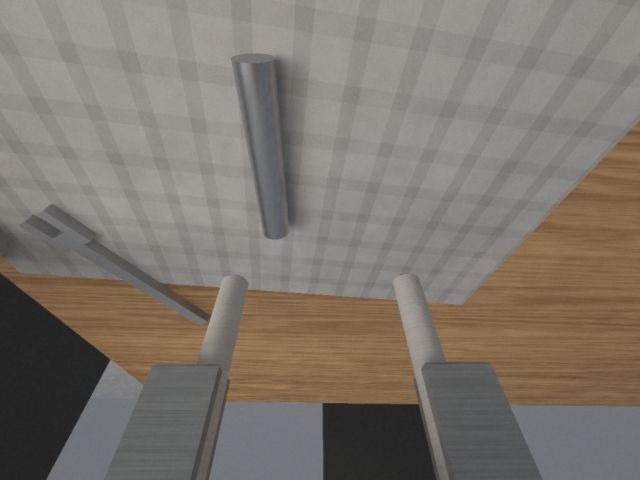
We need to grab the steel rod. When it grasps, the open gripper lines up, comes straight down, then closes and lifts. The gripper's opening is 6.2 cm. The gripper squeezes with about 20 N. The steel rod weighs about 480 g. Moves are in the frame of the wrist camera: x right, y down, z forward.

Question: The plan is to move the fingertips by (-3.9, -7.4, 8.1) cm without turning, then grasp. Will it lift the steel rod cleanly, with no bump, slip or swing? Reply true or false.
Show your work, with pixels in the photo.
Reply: Open fingertips: (225, 162) and (309, 161)
Their height above the table: 1.1 cm
Way in: clear.
The fingers overlap it by 1.4 cm from their tips.
Width at the pads: 2.3 cm
Once gripped, the pads press on it about 5° from head-on.
Weight: about 480 g
Center of mass: (267, 164), 0.1 cm horizontally from the middle of where it's gripped
The pads can hold that.
Answer: true

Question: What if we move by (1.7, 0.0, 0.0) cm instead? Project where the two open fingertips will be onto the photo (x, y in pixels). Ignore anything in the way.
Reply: (288, 279) and (431, 278)

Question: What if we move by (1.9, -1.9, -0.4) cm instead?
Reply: (291, 234) and (439, 233)
